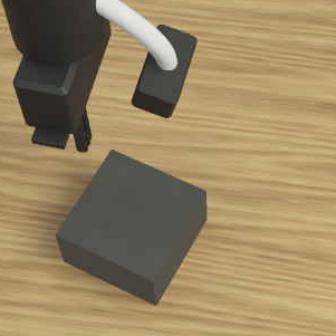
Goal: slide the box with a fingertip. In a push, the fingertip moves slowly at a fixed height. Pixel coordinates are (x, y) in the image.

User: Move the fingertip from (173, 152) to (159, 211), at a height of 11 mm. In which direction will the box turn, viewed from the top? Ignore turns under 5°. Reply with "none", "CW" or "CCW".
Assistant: CW
